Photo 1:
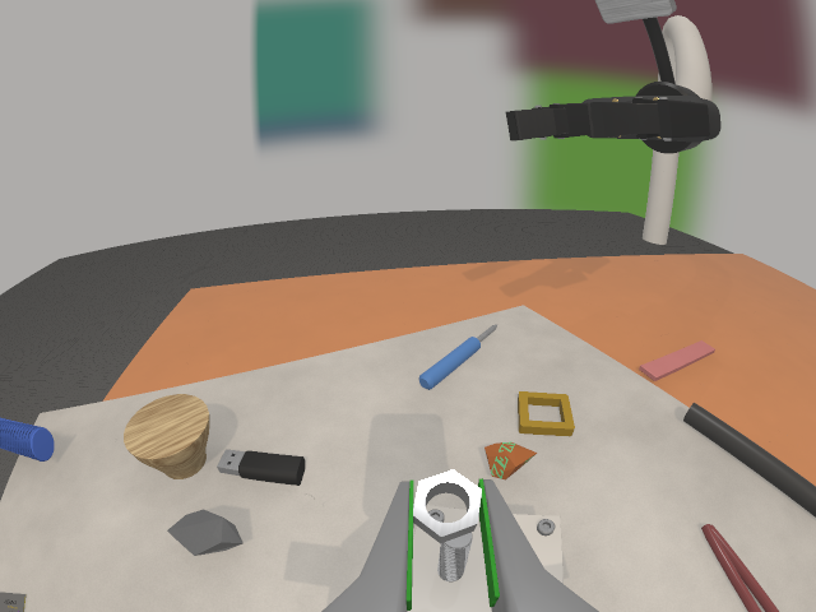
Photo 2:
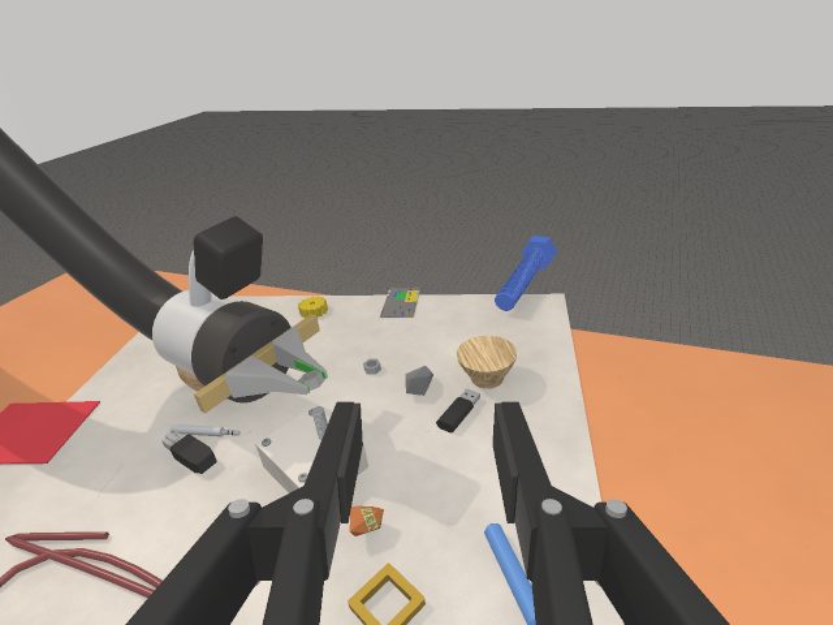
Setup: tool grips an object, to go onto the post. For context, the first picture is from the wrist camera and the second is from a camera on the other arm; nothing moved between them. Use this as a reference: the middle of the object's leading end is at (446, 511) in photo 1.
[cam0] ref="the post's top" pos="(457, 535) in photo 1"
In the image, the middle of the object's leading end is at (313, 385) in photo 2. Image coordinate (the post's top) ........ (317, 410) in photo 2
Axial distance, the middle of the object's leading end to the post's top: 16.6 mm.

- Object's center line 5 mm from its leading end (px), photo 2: (310, 378)
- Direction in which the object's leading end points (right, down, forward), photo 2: [0.30, 0.89, 0.35]
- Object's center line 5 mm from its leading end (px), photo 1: (447, 504)
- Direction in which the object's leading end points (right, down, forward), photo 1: [0.05, 0.75, 0.66]
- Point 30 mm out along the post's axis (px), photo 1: (469, 461)
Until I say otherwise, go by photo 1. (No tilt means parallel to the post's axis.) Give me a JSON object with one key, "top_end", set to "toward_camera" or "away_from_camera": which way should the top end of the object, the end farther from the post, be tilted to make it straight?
{"top_end": "away_from_camera"}
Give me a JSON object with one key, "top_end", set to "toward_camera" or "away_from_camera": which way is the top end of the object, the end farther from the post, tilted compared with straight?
{"top_end": "toward_camera"}
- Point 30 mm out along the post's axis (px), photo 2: (308, 373)
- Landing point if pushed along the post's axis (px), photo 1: (442, 546)
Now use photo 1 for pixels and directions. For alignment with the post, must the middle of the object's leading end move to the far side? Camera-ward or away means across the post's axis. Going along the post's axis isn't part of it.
Yes
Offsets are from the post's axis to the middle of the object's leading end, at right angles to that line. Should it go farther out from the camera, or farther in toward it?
Farther out from the camera, 3.6 mm.
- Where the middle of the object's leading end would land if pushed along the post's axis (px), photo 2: (318, 405)
